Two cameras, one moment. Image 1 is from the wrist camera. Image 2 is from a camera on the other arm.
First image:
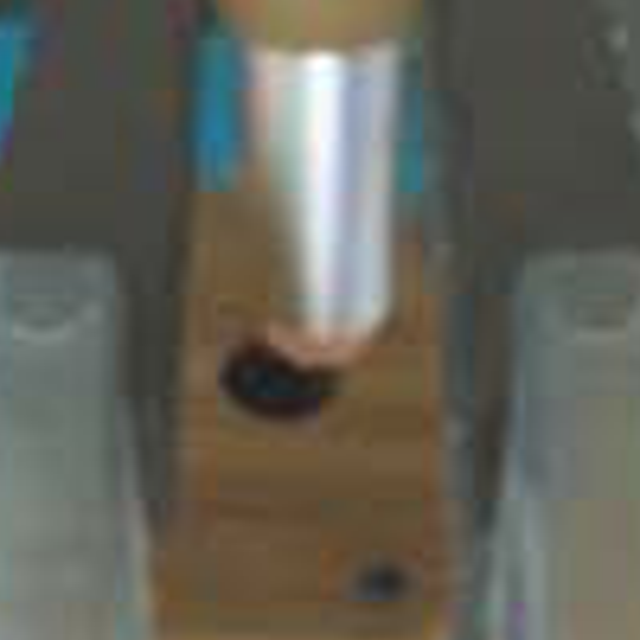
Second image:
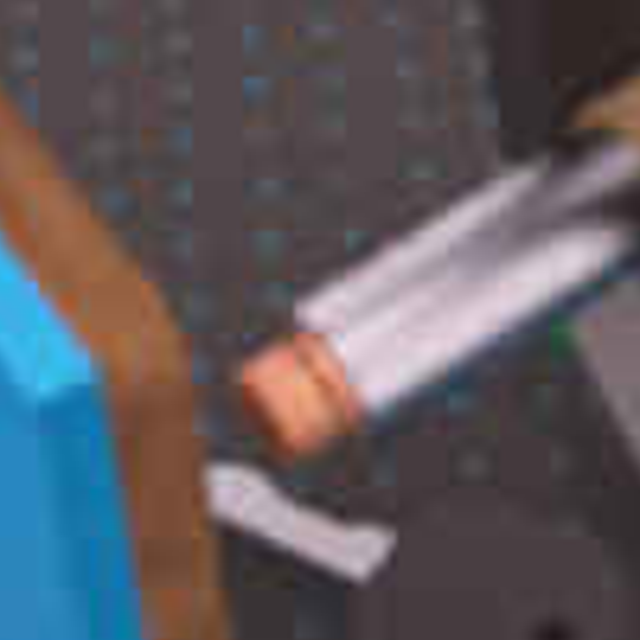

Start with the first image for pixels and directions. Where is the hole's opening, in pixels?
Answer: [279, 377]
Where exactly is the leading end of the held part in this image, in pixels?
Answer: [319, 326]
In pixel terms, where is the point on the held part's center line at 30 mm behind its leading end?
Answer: [319, 51]
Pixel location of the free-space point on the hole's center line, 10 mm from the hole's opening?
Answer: [285, 294]
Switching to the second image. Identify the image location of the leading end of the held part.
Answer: [262, 421]
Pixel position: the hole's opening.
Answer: [141, 473]
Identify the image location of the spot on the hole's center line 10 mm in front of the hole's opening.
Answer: [255, 419]
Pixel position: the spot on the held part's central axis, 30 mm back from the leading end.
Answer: [571, 226]
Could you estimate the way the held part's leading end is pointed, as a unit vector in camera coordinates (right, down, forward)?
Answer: [-0.80, 0.51, -0.31]
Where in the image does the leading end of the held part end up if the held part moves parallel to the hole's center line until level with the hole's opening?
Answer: [154, 472]
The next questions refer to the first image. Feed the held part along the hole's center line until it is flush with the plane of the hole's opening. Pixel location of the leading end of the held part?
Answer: [312, 403]
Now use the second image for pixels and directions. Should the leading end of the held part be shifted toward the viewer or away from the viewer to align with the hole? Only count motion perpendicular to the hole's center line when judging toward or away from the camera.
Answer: Away
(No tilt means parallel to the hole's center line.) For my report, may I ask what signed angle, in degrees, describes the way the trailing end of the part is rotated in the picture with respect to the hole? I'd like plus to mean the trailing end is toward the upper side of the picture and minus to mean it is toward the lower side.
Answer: +7°
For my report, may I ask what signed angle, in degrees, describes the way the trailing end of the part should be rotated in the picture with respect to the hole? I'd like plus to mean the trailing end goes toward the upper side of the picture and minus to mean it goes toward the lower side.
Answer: -7°
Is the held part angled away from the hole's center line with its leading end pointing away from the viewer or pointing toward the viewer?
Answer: Away
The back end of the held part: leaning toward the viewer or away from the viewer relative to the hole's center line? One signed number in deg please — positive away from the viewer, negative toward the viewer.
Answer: -2
